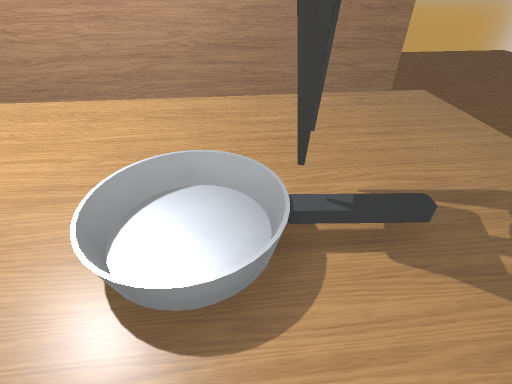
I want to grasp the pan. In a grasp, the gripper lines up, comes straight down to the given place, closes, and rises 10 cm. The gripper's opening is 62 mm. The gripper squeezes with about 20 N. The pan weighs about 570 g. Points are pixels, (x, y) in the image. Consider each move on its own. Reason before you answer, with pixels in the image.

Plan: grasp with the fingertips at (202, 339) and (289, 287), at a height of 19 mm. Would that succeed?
Way in: clear.
Between the pads: nothing. They close 14 mm to the side of it.
Answer: No

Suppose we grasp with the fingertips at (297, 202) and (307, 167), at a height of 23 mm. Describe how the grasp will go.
Way in: a finger hits the pan at (300, 194).
Answer: A finger hits the pan on the way in.
